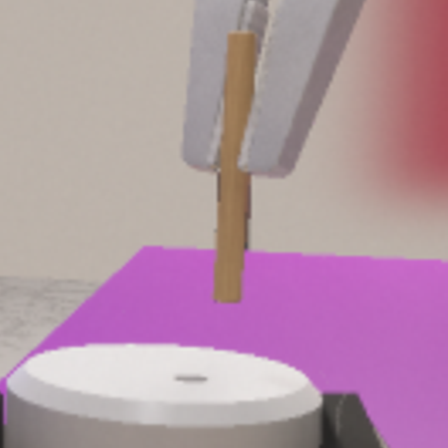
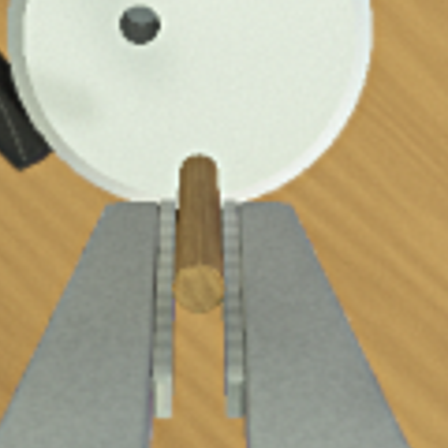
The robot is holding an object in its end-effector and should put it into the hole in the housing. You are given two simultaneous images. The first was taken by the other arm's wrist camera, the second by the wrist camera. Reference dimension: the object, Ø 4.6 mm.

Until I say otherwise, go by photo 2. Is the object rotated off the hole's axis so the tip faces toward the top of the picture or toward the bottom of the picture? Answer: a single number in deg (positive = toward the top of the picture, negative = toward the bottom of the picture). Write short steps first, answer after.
Tip at [198, 172]
30 mm back along its center line: [198, 248]
If it were straight, that would be at [205, 255]
The difference has a component of 7.9 px toward the top of the picture
At about 9.78 px/mm, that's 7.9 / 9.78 = 0.8 mm
Its back end leans asin(0.8 / 30) = 2° that way, so its tip points toward the bottom of the picture
=> -2

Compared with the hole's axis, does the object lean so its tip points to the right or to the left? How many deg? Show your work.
Tip at [198, 172]
30 mm back along its center line: [198, 248]
If it were straight, that would be at [205, 255]
The difference has a component of 7.2 px to the left
At about 10.44 px/mm, that's 7.2 / 10.44 = 0.7 mm
Its back end leans asin(0.7 / 30) = 1° that way, so its tip points to the right
=> 1° right

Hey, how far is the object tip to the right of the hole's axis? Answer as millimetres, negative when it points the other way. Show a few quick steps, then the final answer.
Tip at [198, 172], hole at [139, 24]
Gap along the axis ≈ 9.0 mm
Pushed straight in, it lands at [197, 152]
Its miss has a component of 56.9 px to the right
Scale that way ≈ 8.15 px/mm
Offset = 56.9 / 8.15 = 7.0 mm
=> 7.0

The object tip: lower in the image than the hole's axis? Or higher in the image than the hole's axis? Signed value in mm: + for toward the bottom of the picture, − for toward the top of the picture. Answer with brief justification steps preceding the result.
Tip at [198, 172], hole at [139, 24]
Gap along the axis ≈ 9.0 mm
Pushed straight in, it lands at [197, 152]
Its miss has a component of 128.0 px toward the bottom of the picture
Scale that way ≈ 7.95 px/mm
Offset = 128.0 / 7.95 = 16.1 mm
=> 16.1

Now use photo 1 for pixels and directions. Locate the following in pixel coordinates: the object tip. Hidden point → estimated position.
[227, 301]

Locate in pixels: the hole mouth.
[190, 378]

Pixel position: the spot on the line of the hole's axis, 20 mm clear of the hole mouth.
[198, 237]

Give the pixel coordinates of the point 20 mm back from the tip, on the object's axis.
[234, 174]

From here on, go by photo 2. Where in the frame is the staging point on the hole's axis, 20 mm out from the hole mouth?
[135, 55]

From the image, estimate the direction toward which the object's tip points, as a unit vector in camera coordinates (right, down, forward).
[0.00, -0.08, 1.00]

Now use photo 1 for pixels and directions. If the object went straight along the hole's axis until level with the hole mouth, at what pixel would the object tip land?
[223, 358]

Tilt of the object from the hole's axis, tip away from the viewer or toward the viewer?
away
